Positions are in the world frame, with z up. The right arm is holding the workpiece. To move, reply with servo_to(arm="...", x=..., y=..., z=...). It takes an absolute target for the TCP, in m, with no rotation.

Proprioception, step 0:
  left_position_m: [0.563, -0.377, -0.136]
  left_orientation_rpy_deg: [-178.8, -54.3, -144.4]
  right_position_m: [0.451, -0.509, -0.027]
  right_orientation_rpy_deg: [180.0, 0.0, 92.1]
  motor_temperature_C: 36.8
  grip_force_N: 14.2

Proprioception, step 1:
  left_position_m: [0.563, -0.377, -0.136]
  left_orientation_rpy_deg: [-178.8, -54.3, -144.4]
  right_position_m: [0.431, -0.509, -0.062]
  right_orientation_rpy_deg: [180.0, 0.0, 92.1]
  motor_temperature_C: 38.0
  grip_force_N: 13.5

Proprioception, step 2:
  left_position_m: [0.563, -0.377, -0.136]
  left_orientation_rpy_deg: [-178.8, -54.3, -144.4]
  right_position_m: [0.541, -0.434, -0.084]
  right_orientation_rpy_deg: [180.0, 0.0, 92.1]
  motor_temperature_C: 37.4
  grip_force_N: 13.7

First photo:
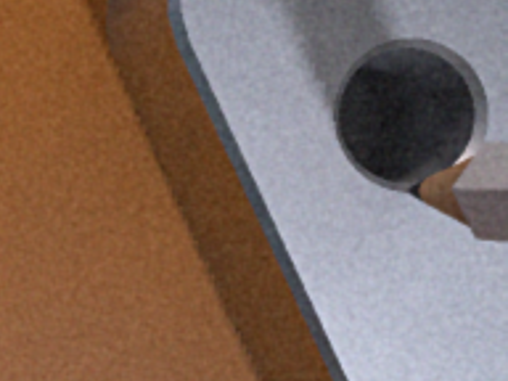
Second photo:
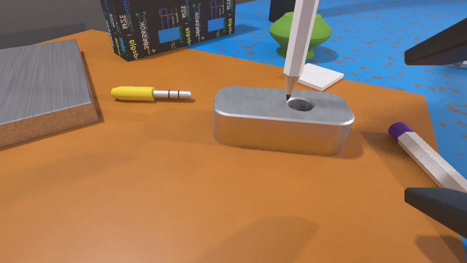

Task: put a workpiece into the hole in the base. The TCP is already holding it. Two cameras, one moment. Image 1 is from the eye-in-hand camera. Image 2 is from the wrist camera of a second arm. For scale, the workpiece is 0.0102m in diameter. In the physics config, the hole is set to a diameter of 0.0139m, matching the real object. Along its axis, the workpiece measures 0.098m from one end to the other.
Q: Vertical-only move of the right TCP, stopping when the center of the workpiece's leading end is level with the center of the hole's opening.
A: servo_to(arm="right", x=0.541, y=-0.434, z=-0.084)
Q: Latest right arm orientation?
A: [180.0, 0.0, 92.1]
